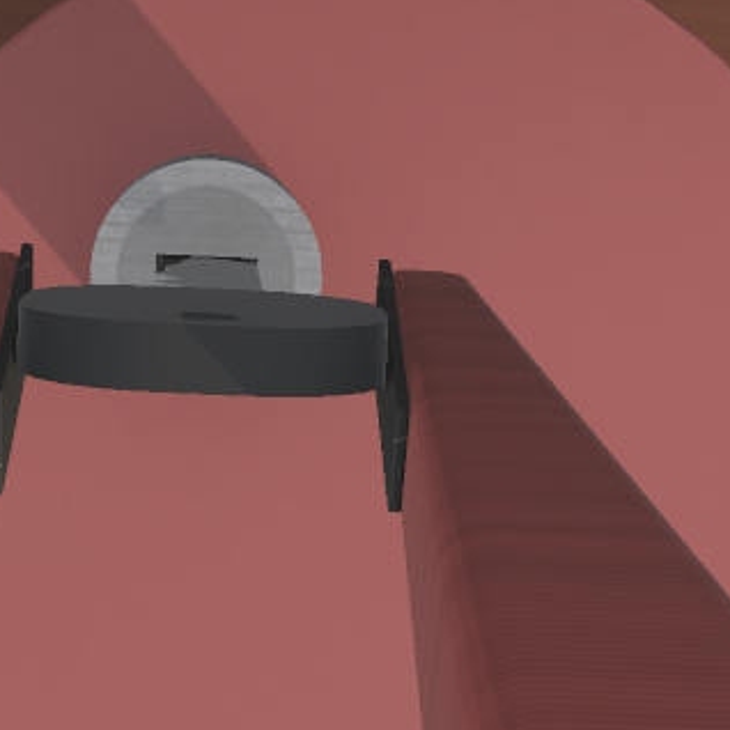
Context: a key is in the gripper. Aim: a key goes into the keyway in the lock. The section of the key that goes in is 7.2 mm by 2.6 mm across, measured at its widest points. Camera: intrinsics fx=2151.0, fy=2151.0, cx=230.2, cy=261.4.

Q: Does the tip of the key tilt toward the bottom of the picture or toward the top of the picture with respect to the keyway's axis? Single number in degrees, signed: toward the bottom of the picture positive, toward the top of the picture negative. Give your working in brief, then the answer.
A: Tip at (205, 275)
30 mm back along its center line: (203, 319)
If it were straight, that would be at (203, 321)
The difference has a component of 1.5 px toward the top of the picture
At about 16.7 px/mm, that's 1.5 / 16.7 = 0.1 mm
Its tail end leans asin(0.1 / 30) = 0° that way
So: 0
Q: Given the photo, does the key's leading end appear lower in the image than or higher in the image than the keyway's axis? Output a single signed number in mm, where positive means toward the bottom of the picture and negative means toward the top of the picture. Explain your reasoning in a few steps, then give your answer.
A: Tip at (205, 275), keyway at (206, 275)
Gap along the axis ≈ 1.7 mm
Pushed straight in, it lands at (205, 273)
Its miss has a component of 1.5 px toward the top of the picture
Scale that way ≈ 13.42 px/mm
Offset = 1.5 / 13.42 = 0.1 mm
So: -0.1
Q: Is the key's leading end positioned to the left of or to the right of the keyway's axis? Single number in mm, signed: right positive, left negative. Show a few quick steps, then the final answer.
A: Tip at (205, 275), keyway at (206, 275)
Gap along the axis ≈ 1.7 mm
Pushed straight in, it lands at (205, 273)
Its miss has a component of 0.7 px left
Scale that way ≈ 13.47 px/mm
Offset = 0.7 / 13.47 = 0.1 mm
So: -0.1
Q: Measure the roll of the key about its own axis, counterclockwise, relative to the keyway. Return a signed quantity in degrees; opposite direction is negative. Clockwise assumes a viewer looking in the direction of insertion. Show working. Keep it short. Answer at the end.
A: Across its tip, its midline runs from (190, 275) to (220, 276)
Matched to the keyway, that would run from (190, 275) to (220, 276)
So it's rolled about 0°
So: 0
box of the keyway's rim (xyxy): [154, 253, 257, 296]
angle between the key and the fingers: 21°
